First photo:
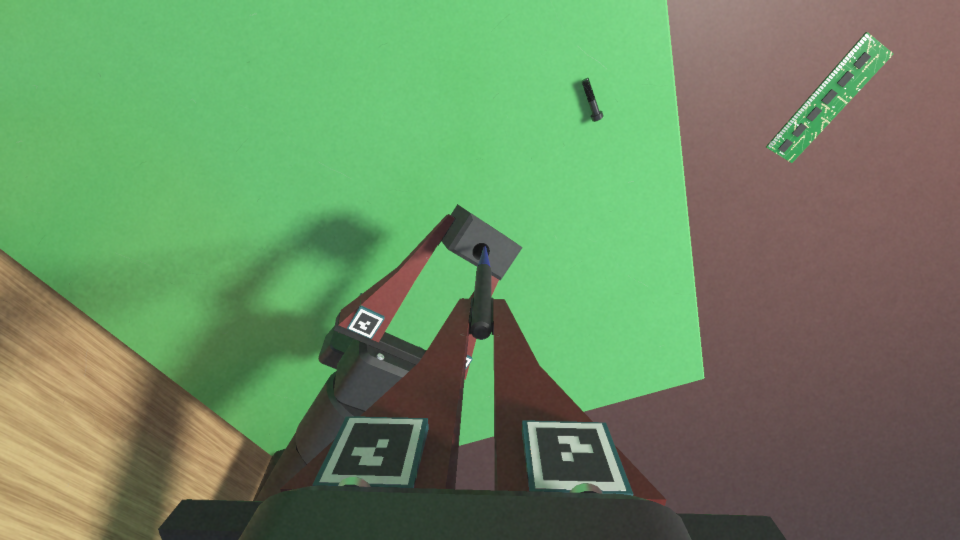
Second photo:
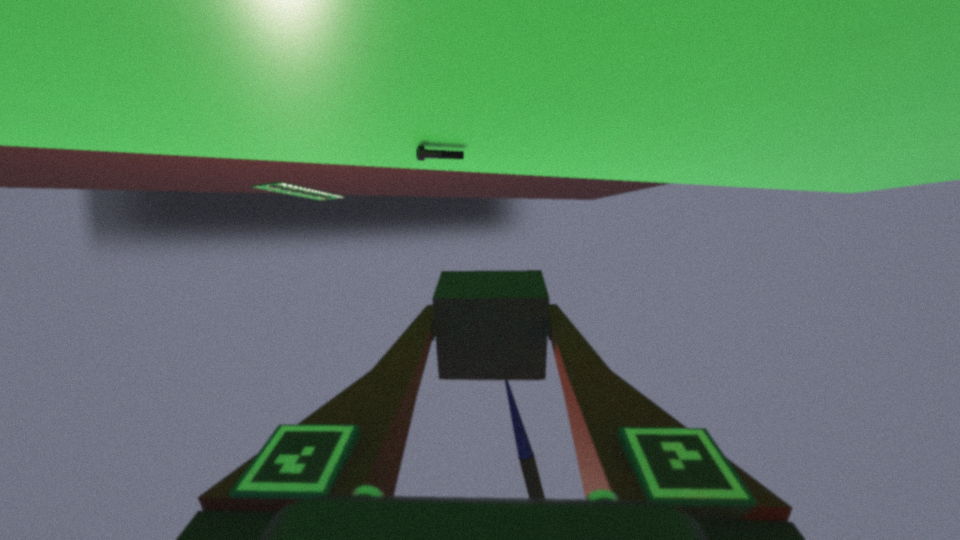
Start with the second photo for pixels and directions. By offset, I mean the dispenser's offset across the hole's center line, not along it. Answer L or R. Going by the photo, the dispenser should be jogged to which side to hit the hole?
L

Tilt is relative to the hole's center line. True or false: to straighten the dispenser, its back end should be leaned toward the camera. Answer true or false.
false

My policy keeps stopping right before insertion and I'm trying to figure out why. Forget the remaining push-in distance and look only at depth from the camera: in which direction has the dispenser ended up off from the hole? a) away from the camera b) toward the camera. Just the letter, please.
a

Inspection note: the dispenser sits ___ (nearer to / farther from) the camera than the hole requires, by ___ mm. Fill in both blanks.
Farther from, 4 mm

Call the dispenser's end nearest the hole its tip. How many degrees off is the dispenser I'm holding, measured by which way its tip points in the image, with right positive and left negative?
-14°
